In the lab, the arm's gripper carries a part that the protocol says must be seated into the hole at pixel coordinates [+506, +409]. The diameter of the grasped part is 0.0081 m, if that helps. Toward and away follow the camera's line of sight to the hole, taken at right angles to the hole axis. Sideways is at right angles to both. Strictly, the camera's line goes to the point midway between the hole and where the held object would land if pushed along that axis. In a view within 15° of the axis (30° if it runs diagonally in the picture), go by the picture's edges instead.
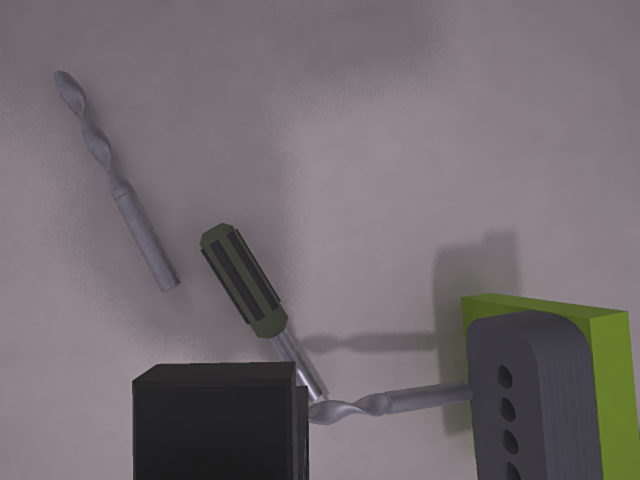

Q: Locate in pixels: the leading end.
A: (467, 390)
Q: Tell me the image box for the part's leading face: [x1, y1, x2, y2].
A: [461, 382, 472, 398]
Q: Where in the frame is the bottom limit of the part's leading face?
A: (469, 398)
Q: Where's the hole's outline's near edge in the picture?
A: (513, 407)
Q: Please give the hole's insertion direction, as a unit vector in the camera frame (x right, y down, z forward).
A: [0.95, -0.08, 0.31]
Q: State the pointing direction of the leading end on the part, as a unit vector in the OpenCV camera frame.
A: [0.92, 0.03, 0.38]
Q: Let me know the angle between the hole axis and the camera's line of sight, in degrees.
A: 52°
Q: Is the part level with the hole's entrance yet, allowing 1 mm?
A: yes
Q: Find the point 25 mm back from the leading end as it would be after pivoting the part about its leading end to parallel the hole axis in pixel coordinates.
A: (414, 403)
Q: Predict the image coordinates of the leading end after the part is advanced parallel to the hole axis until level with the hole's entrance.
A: (468, 390)
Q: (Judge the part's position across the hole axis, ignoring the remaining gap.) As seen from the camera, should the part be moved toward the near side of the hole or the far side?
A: near
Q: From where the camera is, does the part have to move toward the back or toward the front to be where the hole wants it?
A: front
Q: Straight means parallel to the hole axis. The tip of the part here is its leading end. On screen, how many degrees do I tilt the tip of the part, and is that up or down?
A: 3°, up
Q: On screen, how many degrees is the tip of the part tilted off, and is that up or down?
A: 3°, down
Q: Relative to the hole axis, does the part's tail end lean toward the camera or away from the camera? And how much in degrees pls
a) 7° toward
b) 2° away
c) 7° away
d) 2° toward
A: a
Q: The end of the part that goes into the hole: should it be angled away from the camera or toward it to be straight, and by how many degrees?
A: Toward the camera, 7°
